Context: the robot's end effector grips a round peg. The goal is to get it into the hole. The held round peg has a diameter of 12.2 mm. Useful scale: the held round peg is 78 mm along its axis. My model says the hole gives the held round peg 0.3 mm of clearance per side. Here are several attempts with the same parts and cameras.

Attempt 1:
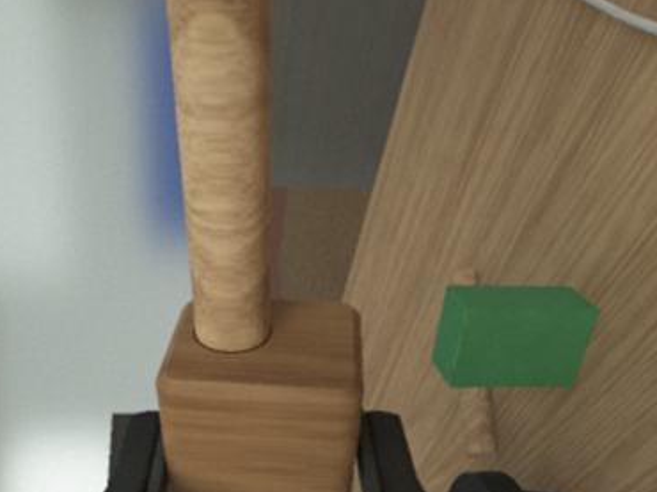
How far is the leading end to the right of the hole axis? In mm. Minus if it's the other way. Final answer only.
0.0

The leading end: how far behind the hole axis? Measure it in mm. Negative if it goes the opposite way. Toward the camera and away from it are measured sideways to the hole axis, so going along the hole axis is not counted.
0.0

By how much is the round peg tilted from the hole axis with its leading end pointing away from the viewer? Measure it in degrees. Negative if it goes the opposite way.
0

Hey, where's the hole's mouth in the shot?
x=233, y=330

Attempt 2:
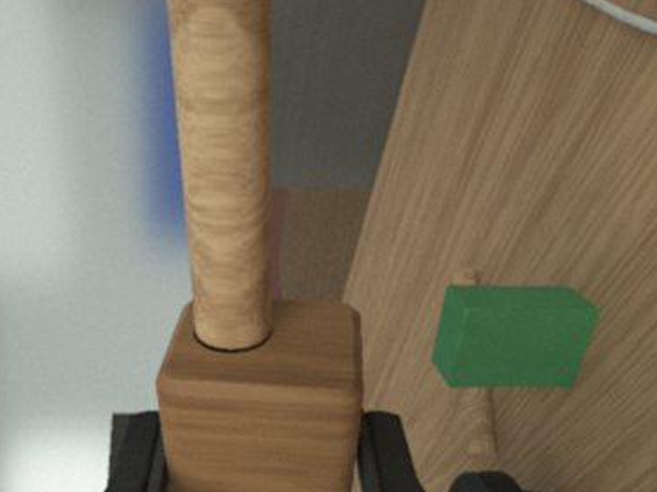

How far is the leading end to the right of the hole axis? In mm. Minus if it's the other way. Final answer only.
0.0

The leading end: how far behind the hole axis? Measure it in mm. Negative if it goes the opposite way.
-0.2

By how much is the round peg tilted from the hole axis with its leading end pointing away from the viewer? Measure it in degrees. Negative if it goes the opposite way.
0

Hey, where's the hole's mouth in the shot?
x=233, y=330

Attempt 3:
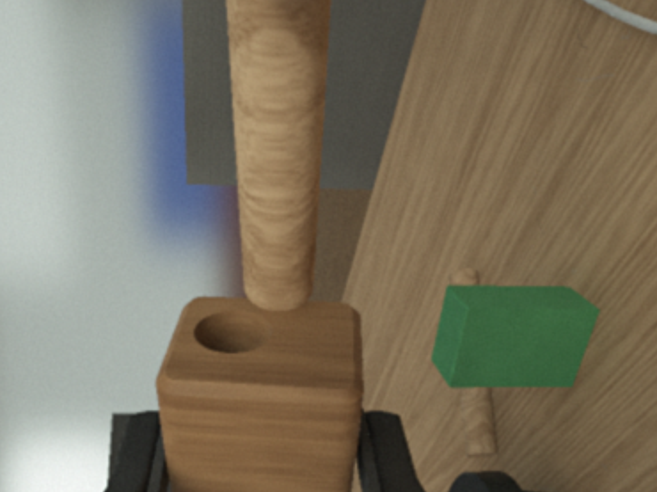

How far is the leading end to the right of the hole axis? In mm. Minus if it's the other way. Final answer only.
7.9

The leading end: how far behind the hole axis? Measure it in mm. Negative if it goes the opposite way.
11.7

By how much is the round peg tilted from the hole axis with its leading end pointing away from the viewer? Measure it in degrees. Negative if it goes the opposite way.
15

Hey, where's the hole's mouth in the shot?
x=233, y=330

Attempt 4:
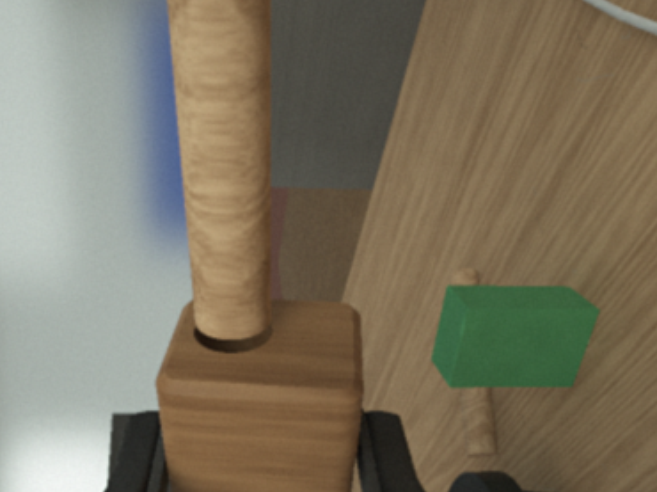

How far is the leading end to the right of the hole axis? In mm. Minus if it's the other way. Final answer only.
0.1

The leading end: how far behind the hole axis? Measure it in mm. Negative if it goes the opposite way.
0.0

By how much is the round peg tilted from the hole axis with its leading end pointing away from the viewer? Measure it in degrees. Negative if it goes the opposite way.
0

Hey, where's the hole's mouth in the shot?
x=233, y=330

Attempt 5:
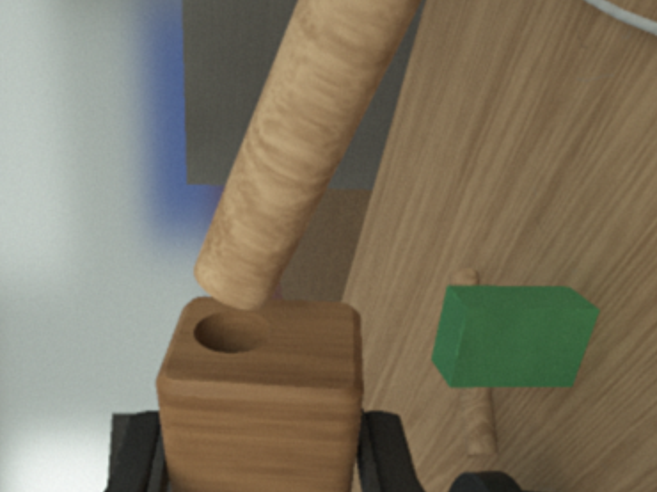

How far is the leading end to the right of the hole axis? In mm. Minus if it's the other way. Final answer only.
0.3

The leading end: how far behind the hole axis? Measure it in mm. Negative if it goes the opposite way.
-3.9

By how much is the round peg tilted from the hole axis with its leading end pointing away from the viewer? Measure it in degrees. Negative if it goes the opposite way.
5

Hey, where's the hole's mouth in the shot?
x=233, y=330

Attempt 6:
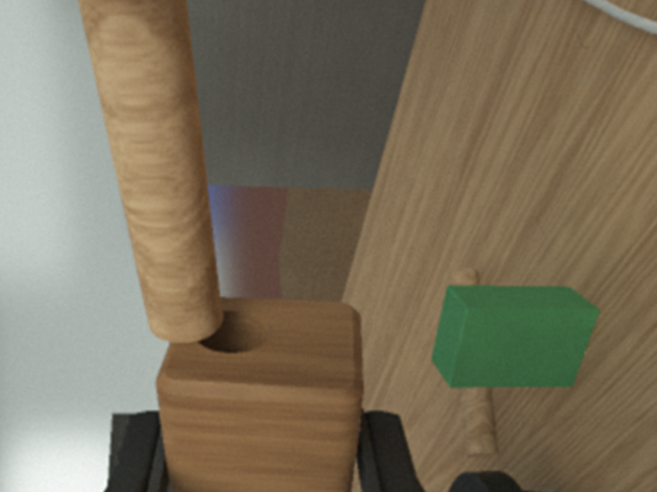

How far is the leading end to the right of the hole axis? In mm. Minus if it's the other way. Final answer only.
-7.6

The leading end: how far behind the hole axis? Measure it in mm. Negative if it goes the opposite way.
2.6

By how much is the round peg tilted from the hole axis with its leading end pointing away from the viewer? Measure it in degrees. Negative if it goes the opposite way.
5

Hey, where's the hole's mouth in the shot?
x=233, y=330
